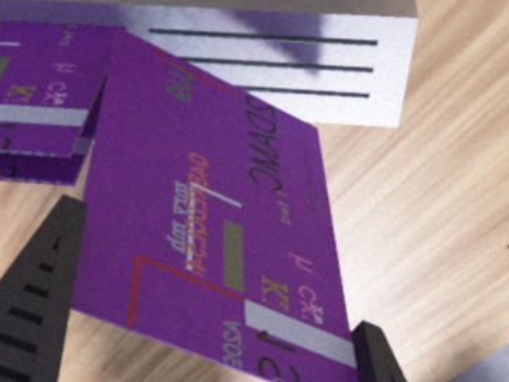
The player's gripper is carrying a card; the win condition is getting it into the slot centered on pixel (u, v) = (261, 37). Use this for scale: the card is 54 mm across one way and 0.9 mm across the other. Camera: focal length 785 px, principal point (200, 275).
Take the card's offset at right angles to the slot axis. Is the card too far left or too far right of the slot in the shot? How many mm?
Left, 7.1 mm
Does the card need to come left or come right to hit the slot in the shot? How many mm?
Right, 7.1 mm
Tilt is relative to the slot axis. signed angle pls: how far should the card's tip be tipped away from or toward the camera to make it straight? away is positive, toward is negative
-2°
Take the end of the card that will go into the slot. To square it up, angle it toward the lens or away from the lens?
Toward the lens
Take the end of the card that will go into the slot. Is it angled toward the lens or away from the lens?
Away from the lens
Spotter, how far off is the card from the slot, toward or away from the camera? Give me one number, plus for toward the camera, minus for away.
-7.5 mm
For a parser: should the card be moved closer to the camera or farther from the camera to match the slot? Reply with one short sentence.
It should be moved closer to the camera.
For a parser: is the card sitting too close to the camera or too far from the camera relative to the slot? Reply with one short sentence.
It is too far from the camera.
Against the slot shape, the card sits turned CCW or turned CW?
CW
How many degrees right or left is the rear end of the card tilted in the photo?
7° right.
